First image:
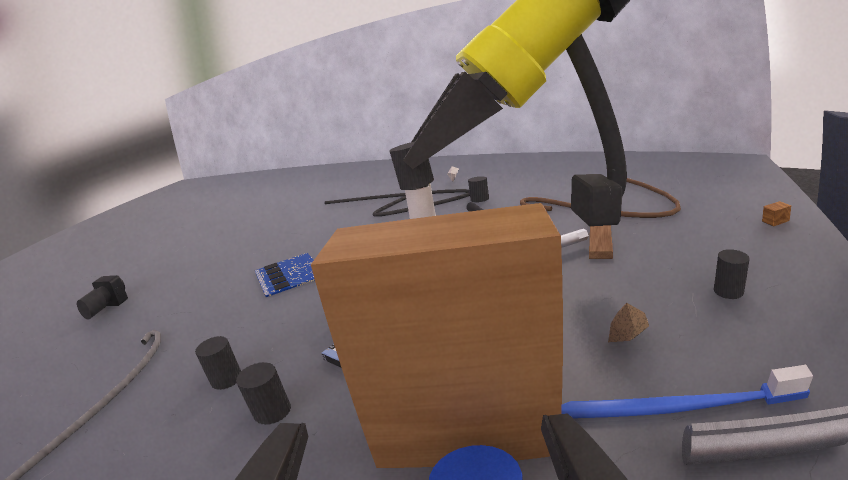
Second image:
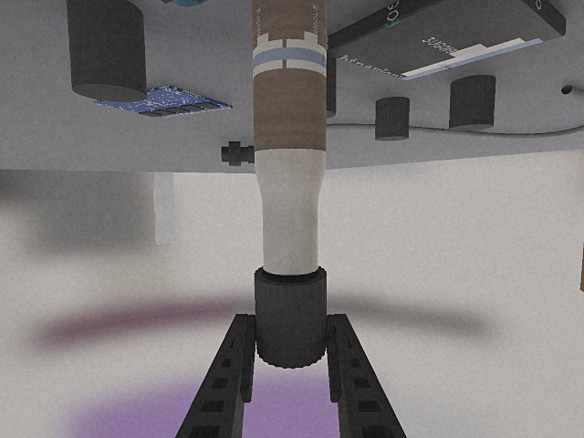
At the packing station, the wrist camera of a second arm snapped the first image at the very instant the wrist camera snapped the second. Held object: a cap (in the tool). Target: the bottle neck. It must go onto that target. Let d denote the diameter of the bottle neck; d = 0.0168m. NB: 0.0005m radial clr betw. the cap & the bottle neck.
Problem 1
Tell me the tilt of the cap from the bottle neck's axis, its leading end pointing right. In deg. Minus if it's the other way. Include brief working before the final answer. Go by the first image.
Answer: Leading end at (417, 183)
20 mm back along its center line: (408, 153)
If it were straight, that would be at (411, 153)
The difference has a component of 3.1 px left
At about 1.61 px/mm, that's 3.1 / 1.61 = 1.9 mm
Its back end leans asin(1.9 / 20) = 5° that way, so its leading end points right
=> +5
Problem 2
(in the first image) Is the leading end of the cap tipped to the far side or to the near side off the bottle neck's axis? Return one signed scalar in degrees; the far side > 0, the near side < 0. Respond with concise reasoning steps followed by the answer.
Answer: If it were straight, the cap would be seen about 77° from end-on
It's seen about 77° from end-on
Its back end leans 77 - 77 = 0°
=> 0
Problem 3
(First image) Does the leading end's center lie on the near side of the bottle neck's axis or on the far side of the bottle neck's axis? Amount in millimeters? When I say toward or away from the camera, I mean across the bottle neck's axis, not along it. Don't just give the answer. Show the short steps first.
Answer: The first image: leading end at (417, 183), bottle neck at (417, 185)
The second image: leading end at (290, 272), bottle neck at (290, 268)
Let g be the gap along the axis, d the offset away from the first image's camera, and s the offset to the right in the first image
s ≈ 0.0 mm
In the first image it looks 1.2 mm out along the axis: 0.97 g + 0.24 d = 1.2
In the second image it looks 0.0 mm across the axis (right is positive): -1.0 d - 0.05 s = 0.0
Solving: g = 1.2 mm, d = 0.0 mm
=> 0.0 mm
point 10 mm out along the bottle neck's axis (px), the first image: (414, 170)
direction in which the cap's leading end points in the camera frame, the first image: [0.25, 0.90, 0.35]
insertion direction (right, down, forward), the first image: [0.16, 0.92, 0.35]
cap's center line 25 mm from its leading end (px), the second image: (291, 346)
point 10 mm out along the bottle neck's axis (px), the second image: (290, 300)
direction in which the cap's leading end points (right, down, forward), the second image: [-0.01, -0.98, -0.19]
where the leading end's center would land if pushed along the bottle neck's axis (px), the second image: (290, 268)
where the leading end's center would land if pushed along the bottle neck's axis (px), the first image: (417, 185)
